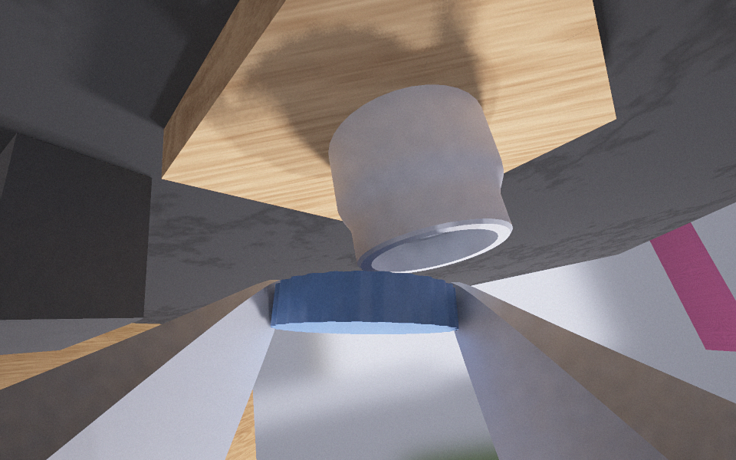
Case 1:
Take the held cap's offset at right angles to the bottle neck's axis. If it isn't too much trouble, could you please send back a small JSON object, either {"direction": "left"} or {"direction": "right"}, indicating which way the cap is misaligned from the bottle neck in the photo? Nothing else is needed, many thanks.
{"direction": "left"}

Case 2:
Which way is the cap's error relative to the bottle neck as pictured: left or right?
Left

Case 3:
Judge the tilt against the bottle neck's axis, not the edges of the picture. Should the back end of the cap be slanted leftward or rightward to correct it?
It should be slanted rightward.

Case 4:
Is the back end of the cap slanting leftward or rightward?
It slants leftward.

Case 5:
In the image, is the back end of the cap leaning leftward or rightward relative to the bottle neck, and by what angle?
Leftward, 11°

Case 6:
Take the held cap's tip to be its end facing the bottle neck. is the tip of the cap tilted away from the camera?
yes

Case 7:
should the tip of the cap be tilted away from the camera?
no
